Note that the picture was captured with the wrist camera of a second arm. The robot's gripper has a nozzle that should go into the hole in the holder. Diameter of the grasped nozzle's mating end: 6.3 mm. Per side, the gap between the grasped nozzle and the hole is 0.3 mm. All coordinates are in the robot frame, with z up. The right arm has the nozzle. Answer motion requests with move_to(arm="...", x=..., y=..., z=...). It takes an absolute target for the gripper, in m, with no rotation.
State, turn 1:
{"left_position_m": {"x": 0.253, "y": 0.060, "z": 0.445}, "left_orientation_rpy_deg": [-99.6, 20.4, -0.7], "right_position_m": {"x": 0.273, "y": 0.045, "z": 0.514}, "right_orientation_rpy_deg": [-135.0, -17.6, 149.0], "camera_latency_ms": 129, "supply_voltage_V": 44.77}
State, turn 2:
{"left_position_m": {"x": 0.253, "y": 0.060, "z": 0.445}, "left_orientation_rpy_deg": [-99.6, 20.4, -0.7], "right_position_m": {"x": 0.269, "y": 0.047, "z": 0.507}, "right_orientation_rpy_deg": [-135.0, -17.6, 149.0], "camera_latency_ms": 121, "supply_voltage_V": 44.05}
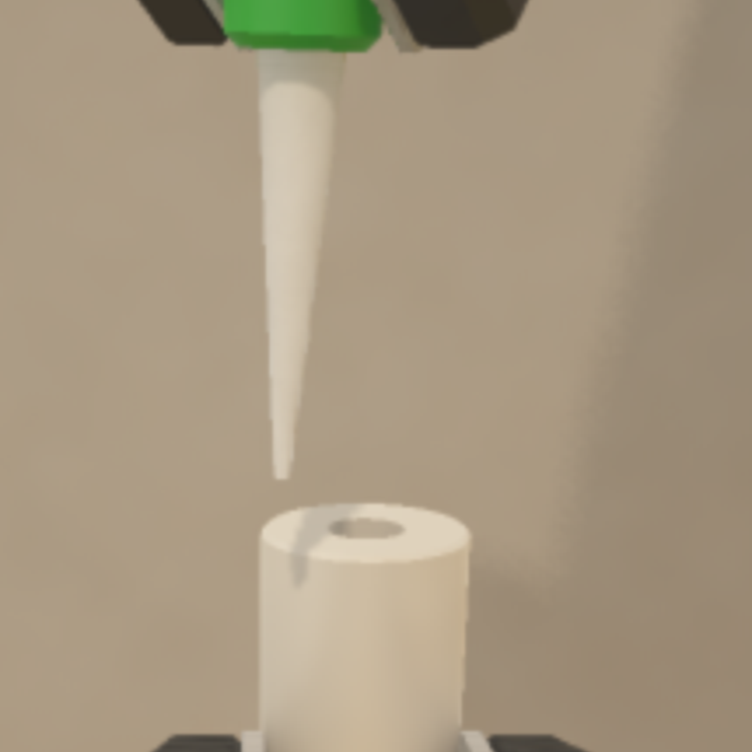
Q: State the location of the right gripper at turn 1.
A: {"x": 0.273, "y": 0.045, "z": 0.514}
